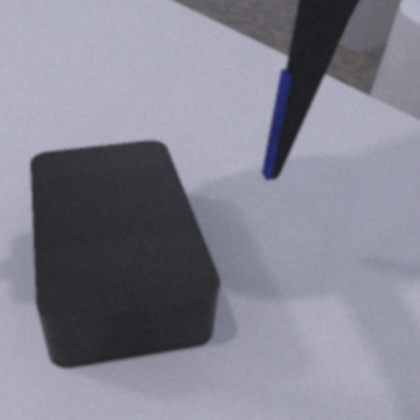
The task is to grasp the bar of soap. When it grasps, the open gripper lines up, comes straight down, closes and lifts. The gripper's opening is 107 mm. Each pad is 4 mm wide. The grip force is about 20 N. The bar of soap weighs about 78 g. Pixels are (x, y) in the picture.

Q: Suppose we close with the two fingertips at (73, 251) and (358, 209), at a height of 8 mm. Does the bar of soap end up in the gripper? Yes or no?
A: No
